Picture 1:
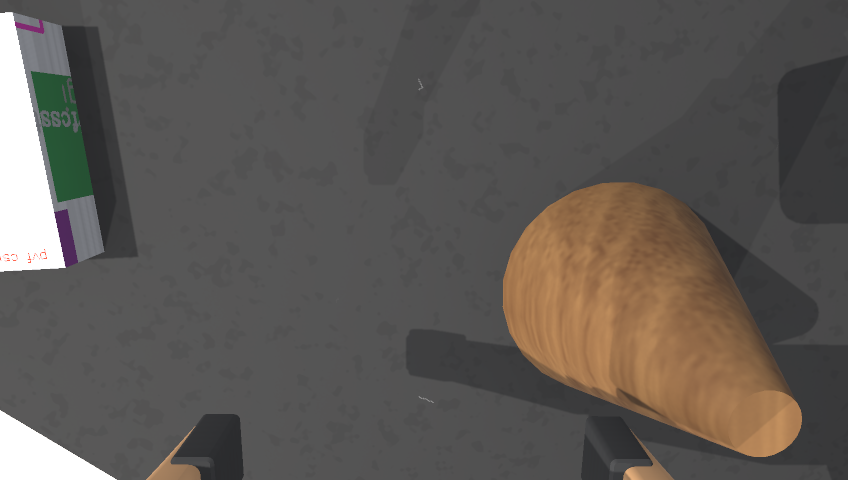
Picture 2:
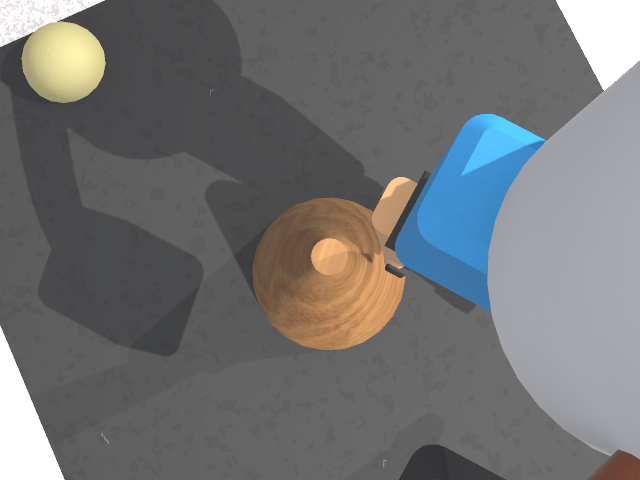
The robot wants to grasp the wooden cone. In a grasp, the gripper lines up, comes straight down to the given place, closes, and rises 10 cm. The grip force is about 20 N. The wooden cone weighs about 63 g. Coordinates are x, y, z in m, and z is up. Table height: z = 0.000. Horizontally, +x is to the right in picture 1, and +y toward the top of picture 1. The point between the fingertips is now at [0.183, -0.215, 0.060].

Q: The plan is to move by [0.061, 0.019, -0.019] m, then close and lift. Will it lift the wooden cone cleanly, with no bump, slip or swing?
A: Yes
